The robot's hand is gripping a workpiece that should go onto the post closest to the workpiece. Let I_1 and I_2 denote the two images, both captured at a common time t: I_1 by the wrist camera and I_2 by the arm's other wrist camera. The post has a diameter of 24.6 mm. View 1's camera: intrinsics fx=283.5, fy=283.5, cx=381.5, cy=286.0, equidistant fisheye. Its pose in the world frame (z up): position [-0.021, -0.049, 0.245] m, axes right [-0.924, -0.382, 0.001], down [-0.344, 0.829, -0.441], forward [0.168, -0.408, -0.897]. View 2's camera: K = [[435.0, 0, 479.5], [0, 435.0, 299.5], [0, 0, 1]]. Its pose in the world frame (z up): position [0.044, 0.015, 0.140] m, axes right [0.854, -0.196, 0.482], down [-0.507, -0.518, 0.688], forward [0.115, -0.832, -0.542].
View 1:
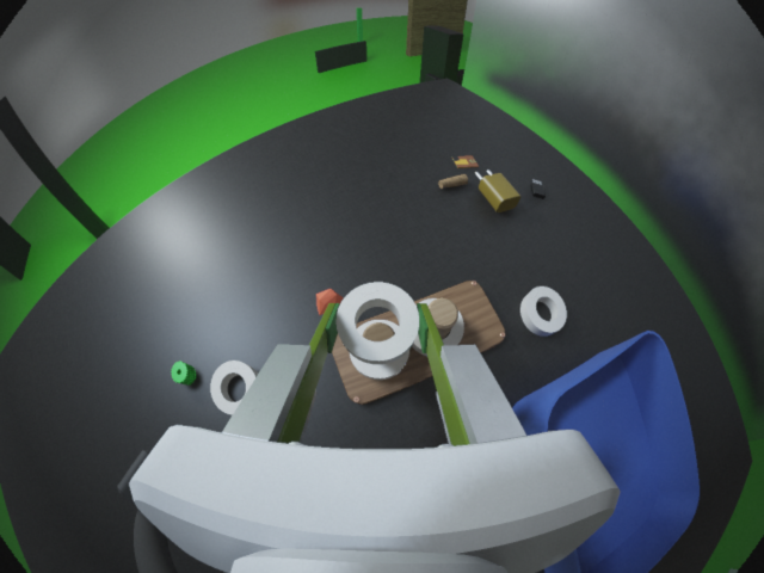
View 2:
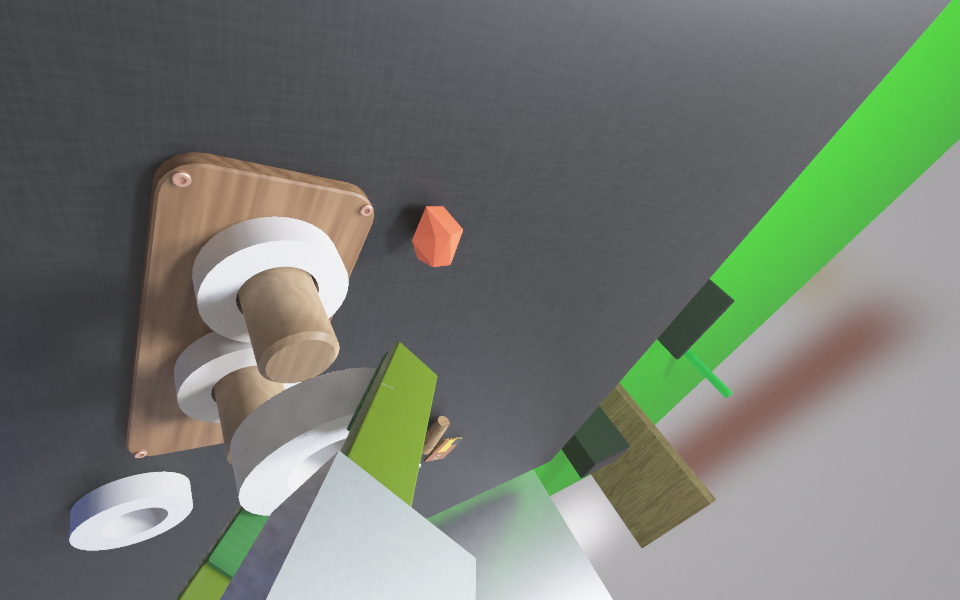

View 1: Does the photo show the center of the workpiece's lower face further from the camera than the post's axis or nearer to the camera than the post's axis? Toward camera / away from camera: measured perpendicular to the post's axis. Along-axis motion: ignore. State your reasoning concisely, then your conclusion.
View 1: leading end at (377, 326), post at (379, 337)
View 2: leading end at (326, 422), post at (302, 362)
Let g be the gap along the axis, d the offset away from view 1's camera, and s the offset to the right in view 1
s ≈ -0.5 mm
In view 1 it looks 7.2 mm out along the axis: 0.27 g + 0.96 d = 7.2
In view 2 it looks 18.7 mm out along the axis: 0.81 g + 0.42 d + 0.42 s = 18.7
Solving: g = 22.8 mm, d = 1.1 mm
=> Further
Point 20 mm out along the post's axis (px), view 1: (378, 329)
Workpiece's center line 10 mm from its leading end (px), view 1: (377, 321)
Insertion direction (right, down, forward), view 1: [0.00, 0.44, 0.90]
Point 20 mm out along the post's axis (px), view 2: (319, 415)
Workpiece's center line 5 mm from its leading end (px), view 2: (331, 437)
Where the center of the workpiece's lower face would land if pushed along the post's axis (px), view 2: (305, 361)
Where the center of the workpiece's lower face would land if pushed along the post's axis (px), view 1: (378, 336)
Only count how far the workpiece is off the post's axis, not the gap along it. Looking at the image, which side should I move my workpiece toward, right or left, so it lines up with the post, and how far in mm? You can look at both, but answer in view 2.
Left, 1.1 mm
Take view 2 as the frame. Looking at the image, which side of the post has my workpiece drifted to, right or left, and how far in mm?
Right, 1.1 mm
